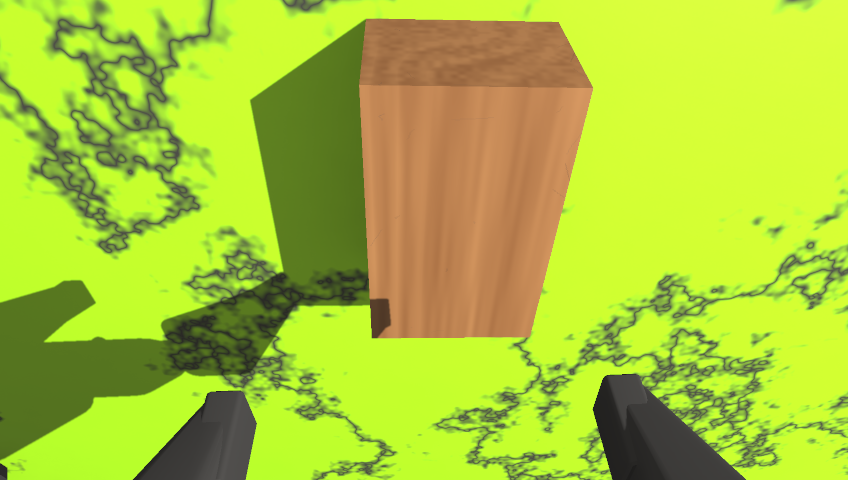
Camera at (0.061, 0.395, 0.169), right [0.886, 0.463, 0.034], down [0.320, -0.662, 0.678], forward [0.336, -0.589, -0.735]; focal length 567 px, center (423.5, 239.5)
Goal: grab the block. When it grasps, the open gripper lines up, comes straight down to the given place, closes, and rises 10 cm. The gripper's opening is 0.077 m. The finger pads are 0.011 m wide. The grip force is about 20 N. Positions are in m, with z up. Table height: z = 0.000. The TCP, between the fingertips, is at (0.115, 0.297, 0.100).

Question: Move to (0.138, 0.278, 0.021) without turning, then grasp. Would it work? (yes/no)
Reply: yes

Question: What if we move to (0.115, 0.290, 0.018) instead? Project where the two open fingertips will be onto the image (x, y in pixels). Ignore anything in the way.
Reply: (292, 197) and (521, 188)

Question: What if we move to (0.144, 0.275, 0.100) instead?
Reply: (336, 471) and (630, 458)
